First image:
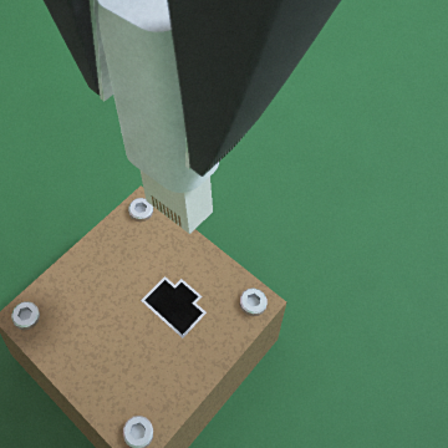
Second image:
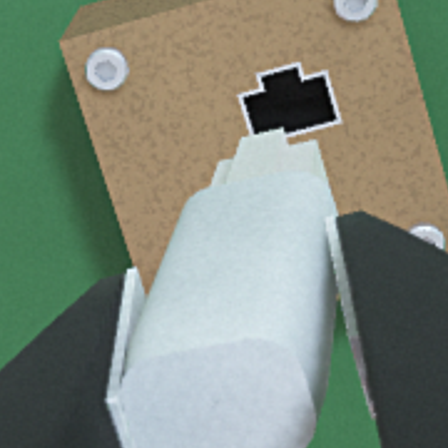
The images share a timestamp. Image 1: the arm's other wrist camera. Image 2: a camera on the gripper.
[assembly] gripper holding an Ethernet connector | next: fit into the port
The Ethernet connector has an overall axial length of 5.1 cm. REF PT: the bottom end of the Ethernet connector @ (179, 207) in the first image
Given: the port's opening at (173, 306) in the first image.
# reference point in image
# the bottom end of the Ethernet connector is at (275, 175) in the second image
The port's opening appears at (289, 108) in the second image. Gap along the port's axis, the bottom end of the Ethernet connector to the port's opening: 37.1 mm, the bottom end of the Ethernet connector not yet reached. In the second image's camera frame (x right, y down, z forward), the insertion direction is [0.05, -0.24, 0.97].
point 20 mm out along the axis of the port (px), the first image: (171, 265)
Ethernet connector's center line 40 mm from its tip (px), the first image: (157, 54)
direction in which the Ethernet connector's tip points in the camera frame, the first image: [0.10, 0.72, 0.69]
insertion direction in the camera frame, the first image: [0.03, 0.67, 0.74]
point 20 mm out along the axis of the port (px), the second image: (291, 155)
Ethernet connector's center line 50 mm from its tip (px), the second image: (218, 403)
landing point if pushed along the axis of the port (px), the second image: (274, 85)
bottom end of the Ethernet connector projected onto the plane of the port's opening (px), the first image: (181, 291)

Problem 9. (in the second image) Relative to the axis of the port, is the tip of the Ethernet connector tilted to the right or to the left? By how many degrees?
right, 5°

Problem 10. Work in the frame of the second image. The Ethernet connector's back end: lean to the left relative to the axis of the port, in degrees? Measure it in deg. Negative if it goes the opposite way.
5

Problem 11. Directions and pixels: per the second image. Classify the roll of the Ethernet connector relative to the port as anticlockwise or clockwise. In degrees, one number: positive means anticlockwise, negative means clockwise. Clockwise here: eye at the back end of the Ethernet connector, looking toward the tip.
-1

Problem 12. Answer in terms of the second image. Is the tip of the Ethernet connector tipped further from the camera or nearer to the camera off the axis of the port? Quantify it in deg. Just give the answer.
nearer, 1°

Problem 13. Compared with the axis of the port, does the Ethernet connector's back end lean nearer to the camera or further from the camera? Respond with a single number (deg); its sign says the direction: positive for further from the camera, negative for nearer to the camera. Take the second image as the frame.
1

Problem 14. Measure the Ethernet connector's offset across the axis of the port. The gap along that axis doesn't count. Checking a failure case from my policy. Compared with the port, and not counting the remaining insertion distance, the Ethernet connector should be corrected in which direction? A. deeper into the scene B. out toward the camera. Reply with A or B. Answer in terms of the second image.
A

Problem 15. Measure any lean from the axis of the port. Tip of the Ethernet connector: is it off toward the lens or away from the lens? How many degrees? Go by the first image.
Toward the lens, 4°

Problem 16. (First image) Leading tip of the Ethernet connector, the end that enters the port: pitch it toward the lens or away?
Away
